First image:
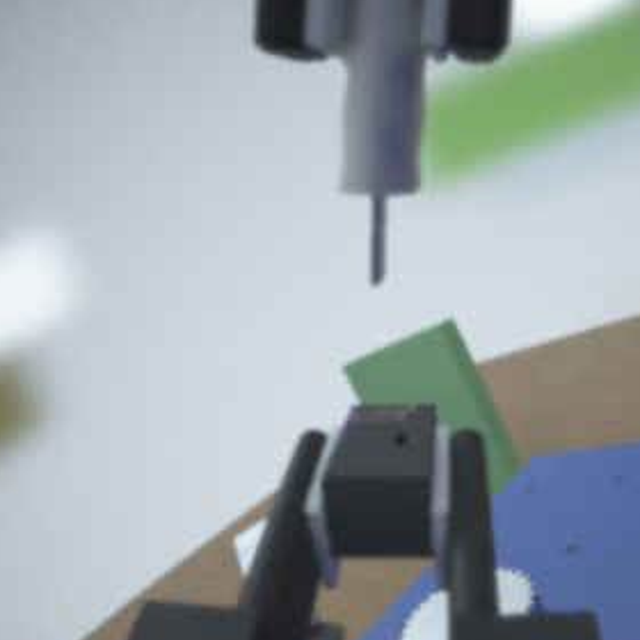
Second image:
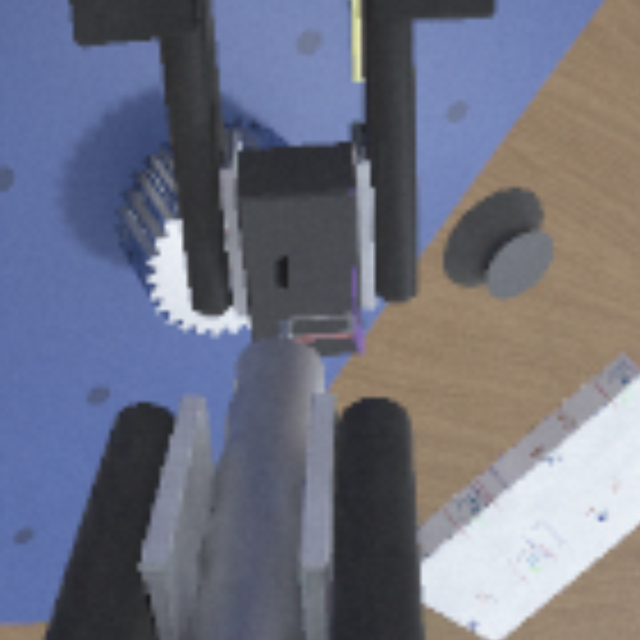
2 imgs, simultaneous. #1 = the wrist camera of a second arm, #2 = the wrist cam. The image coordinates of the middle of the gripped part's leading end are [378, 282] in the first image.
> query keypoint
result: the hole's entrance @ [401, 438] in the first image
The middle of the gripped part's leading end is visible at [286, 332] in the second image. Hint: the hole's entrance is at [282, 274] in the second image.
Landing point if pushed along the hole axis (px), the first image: [388, 467]
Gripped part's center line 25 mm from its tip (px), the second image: [271, 446]

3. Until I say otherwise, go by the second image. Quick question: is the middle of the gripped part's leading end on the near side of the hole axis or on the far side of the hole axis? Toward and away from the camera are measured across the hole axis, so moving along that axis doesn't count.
Near side

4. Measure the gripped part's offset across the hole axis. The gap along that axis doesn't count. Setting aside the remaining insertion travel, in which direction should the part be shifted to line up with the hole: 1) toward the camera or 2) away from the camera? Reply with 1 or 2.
2

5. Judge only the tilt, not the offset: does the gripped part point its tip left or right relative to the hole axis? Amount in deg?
4 degrees right

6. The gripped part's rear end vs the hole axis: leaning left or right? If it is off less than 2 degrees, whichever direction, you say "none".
Left
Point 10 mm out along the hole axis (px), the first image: [399, 385]

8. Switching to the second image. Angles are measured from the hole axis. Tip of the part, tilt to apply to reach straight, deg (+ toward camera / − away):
8°

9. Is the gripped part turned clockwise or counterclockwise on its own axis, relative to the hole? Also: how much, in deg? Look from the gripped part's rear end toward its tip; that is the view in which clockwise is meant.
Hard to tell from this view: probably between 12 degrees clockwise and 24 degrees counterclockwise. A closer look or another angle would help.
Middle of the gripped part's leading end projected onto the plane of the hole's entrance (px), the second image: [285, 214]
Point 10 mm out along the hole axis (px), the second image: [282, 312]

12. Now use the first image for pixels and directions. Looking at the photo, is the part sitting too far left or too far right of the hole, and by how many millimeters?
Too far left, 2.5 mm
